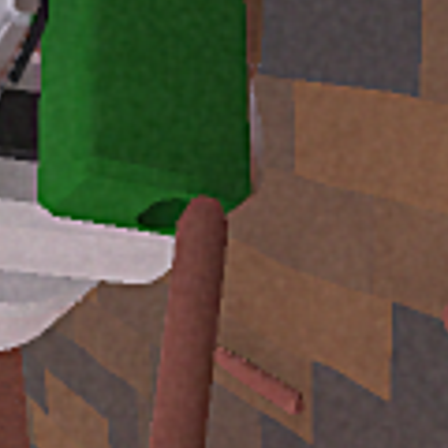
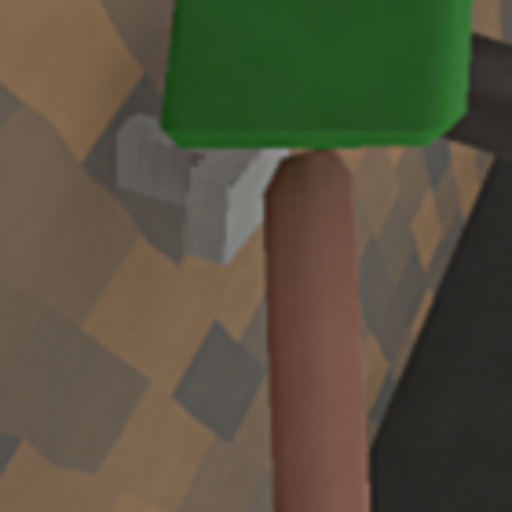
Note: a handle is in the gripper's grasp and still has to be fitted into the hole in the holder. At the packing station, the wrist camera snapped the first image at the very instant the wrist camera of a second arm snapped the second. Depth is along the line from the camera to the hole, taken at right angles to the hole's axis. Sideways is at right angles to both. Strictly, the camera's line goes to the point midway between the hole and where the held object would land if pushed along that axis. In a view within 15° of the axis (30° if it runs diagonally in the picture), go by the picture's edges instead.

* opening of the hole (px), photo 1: (169,214)
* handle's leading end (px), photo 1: (204,207)
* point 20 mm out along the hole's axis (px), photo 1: (170,332)
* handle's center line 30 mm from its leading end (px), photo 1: (182,394)
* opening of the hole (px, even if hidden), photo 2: (279,138)
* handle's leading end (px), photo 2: (307,153)
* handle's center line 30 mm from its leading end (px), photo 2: (318,402)
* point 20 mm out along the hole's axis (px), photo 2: (261,319)
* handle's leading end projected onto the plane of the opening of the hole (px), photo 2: (310,126)
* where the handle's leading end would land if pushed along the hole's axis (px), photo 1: (204,187)
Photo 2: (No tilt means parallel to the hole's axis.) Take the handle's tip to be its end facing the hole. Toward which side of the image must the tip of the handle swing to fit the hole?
Right
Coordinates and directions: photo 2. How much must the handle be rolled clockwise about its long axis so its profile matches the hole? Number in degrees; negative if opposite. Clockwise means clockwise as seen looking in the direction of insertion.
22
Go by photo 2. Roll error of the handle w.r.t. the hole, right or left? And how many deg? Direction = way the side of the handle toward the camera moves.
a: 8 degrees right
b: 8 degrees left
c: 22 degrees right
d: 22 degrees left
d
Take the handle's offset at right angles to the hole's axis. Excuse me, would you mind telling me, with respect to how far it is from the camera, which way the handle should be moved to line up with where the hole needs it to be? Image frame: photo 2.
Nearer the camera
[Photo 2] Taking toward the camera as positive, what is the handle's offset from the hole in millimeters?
-12 mm
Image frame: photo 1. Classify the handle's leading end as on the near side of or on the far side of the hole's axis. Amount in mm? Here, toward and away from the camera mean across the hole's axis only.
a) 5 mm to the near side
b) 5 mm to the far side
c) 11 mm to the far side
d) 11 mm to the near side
d
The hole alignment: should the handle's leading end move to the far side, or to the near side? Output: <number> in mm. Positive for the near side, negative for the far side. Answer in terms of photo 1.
-11
